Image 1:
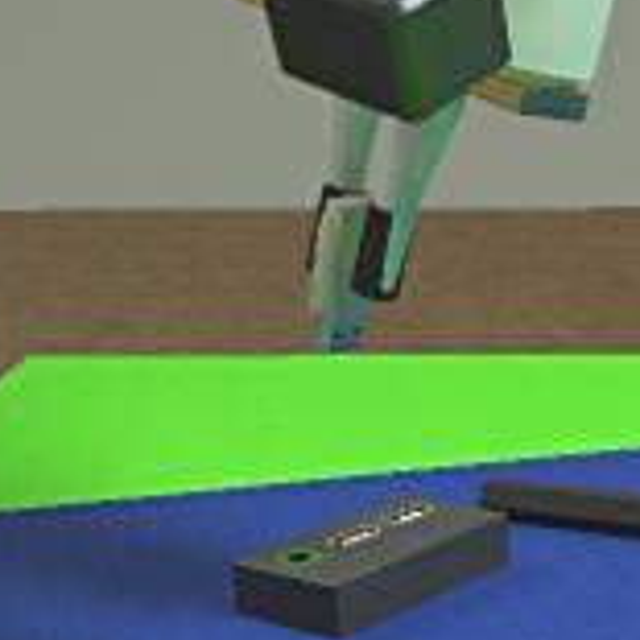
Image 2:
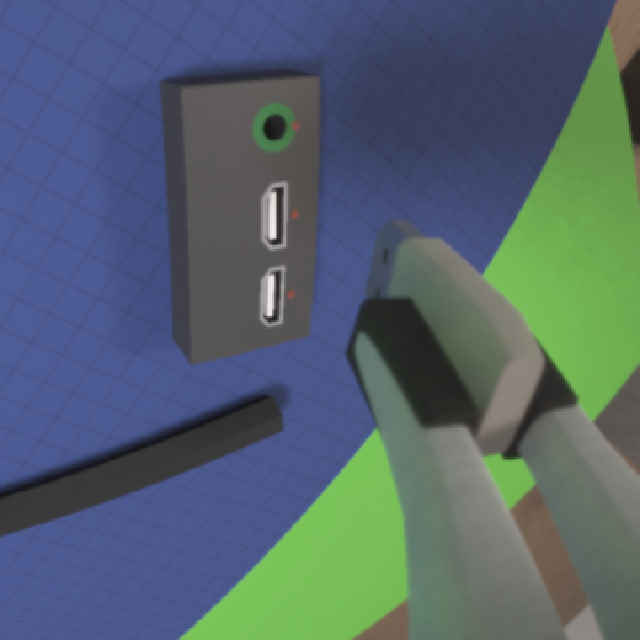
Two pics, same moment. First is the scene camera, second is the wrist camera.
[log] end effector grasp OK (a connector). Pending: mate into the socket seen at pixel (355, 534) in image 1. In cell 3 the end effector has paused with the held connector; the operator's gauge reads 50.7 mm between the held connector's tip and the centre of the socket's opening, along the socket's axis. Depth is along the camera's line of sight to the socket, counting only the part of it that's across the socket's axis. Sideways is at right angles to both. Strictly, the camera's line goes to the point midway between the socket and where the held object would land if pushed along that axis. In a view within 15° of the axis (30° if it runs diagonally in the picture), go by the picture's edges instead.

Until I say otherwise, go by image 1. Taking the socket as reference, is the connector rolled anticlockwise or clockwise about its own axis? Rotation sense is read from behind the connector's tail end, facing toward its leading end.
clockwise
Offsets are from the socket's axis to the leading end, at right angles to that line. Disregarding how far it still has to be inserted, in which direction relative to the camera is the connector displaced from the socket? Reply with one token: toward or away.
toward
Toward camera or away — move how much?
14.7 mm away from the camera.
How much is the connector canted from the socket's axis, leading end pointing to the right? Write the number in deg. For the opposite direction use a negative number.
-10.8
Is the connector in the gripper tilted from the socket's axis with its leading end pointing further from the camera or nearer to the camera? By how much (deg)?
further, 7.8 degrees
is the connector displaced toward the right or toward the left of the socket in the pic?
toward the left
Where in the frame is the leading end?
(338,347)
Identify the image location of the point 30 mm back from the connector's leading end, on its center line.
(354,221)
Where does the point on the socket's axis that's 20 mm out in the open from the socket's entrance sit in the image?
(350,457)
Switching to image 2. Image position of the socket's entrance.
(274,216)
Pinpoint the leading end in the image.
(383,262)
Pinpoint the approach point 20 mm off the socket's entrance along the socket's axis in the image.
(321,248)
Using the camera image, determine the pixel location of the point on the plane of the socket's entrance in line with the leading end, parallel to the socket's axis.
(238,174)
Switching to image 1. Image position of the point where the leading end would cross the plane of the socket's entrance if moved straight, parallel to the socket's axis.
(353,553)
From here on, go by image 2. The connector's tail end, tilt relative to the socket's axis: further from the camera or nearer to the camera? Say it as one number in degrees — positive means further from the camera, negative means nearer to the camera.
-9.8
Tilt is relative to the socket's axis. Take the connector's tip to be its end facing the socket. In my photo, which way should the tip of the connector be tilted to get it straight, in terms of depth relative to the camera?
Toward the camera
